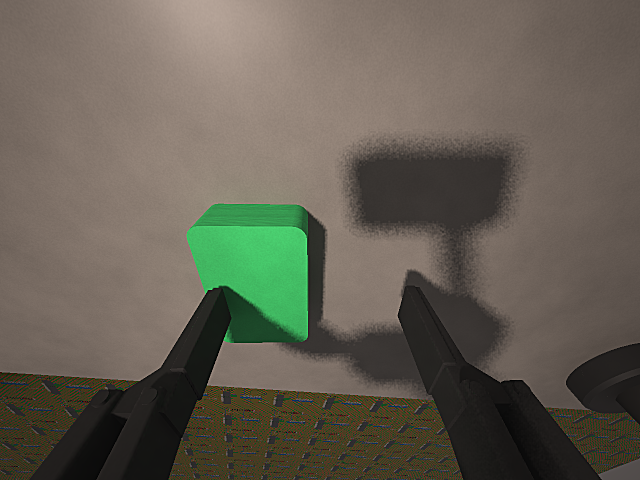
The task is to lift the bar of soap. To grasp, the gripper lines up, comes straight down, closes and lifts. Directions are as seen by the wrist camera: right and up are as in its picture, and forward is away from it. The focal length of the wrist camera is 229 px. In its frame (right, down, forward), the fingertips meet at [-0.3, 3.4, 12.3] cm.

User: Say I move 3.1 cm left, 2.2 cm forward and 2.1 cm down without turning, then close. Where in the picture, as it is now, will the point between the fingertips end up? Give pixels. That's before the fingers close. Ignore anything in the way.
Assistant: [265, 325]

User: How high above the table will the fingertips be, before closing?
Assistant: 2.0 cm

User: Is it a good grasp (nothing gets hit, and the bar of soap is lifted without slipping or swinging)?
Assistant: Yes

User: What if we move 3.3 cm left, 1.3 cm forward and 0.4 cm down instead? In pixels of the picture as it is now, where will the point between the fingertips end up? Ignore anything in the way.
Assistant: [259, 303]

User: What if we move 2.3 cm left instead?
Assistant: [273, 302]
